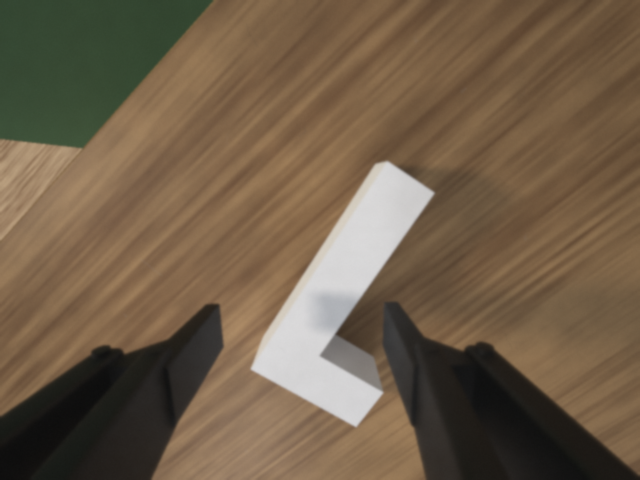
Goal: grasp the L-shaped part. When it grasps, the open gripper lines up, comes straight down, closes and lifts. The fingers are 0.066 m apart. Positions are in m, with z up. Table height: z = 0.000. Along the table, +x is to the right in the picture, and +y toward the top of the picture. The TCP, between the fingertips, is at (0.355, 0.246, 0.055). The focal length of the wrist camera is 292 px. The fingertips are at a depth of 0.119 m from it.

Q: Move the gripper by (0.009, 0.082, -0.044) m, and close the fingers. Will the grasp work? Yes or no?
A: No

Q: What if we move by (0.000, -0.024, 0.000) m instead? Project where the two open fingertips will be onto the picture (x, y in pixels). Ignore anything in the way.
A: (225, 376) and (380, 375)

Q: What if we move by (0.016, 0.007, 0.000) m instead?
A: (260, 310) and (424, 309)
